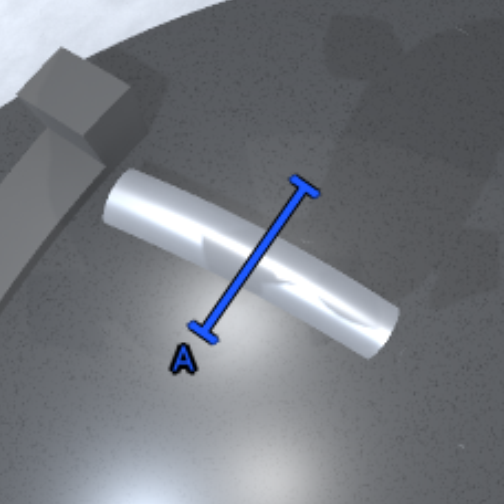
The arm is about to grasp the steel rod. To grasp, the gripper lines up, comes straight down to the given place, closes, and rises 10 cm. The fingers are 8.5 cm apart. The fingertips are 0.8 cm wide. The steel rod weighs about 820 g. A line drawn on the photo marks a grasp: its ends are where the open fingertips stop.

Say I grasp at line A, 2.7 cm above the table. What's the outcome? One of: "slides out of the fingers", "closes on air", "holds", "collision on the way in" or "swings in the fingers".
slides out of the fingers
